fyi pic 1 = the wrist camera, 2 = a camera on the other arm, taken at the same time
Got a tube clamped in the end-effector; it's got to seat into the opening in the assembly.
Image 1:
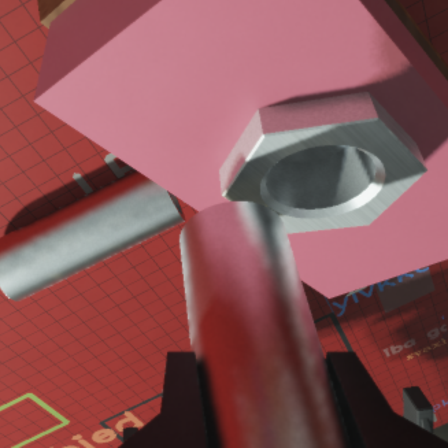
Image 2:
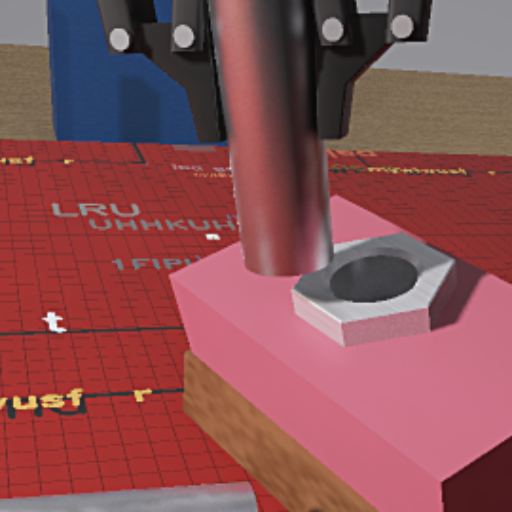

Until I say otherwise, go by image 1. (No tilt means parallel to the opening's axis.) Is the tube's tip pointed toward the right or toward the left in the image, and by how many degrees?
Toward the left, 5°
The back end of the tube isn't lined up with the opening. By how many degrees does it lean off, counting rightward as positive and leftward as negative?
+5°
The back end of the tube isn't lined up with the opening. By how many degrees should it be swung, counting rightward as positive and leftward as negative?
-5°
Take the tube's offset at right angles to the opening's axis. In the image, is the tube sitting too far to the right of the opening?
No
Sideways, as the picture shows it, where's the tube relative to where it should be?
Too far left
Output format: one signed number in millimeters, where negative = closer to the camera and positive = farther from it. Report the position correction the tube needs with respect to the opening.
-1.1
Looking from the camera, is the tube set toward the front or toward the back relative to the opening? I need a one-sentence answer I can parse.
It is set toward the back.
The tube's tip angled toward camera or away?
away
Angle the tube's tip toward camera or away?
toward
